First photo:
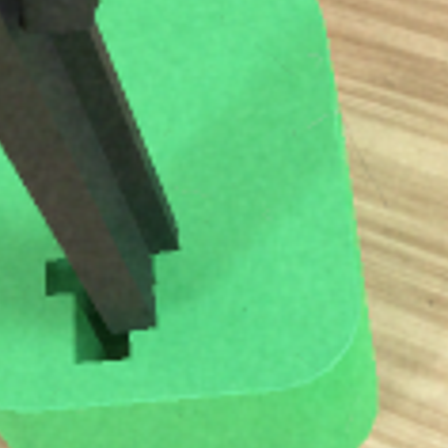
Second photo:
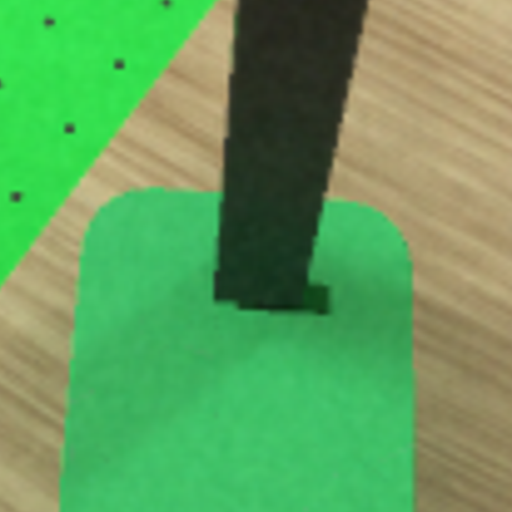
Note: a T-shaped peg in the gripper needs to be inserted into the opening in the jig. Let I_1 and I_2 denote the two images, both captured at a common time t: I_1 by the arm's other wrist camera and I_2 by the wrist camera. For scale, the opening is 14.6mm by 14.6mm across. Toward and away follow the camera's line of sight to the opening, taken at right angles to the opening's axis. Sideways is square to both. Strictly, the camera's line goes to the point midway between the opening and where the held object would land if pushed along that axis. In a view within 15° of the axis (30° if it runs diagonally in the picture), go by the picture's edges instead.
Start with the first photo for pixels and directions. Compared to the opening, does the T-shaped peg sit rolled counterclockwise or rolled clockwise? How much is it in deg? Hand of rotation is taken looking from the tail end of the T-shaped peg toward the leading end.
counterclockwise, 2°
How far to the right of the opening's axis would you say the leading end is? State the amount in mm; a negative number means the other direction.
5
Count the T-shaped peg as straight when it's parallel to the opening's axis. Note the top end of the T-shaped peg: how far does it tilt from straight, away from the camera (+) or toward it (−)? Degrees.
-5°
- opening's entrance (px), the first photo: x=101, y=306
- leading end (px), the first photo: x=129, y=279
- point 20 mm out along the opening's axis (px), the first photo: x=65, y=238
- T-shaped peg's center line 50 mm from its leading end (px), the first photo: x=44, y=111
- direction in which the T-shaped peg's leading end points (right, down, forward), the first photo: [0.24, 0.50, 0.83]
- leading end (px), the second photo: x=257, y=265
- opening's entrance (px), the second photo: x=285, y=269
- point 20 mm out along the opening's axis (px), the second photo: x=298, y=223
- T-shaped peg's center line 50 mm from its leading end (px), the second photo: x=281, y=92
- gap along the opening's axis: 5 mm
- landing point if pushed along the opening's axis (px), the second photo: x=255, y=274
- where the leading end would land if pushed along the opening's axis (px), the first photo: x=136, y=294
